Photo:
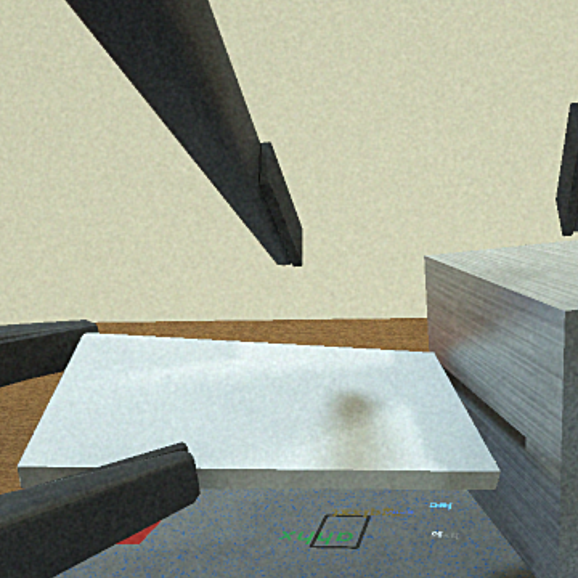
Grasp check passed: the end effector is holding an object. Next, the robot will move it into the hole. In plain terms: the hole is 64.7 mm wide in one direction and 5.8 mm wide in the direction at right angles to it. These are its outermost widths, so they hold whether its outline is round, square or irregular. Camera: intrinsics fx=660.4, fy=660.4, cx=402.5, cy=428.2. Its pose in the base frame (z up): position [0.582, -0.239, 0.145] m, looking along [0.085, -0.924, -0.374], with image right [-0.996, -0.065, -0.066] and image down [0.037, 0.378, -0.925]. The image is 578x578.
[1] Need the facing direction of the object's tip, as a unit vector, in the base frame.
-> [-0.94, -0.28, -0.18]
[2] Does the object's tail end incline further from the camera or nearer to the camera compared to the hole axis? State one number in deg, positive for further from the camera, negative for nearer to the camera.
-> -2
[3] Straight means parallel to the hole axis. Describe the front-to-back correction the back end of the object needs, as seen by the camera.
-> Leaning away from the camera
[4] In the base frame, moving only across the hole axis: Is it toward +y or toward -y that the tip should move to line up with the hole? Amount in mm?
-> 0 mm
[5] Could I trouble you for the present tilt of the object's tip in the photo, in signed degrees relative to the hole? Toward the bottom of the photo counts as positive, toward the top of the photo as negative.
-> +10°
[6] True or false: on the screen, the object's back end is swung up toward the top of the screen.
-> True
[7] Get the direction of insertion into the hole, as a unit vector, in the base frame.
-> [-0.95, -0.31, 0.00]
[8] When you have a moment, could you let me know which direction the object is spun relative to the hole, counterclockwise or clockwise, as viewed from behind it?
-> Clockwise
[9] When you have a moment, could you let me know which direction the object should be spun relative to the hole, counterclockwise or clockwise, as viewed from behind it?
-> Counterclockwise
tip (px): [461, 411]
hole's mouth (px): [476, 404]
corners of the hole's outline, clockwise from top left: [439, 363], [525, 437], [525, 460], [440, 380]
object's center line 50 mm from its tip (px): [273, 405]
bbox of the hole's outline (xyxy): [439, 363, 525, 460]
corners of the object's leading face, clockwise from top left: [434, 352], [501, 471], [496, 489], [431, 367]
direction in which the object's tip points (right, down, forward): [0.97, 0.03, 0.25]
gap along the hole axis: 4 mm
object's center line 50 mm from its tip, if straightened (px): [275, 440]
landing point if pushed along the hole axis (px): [475, 409]
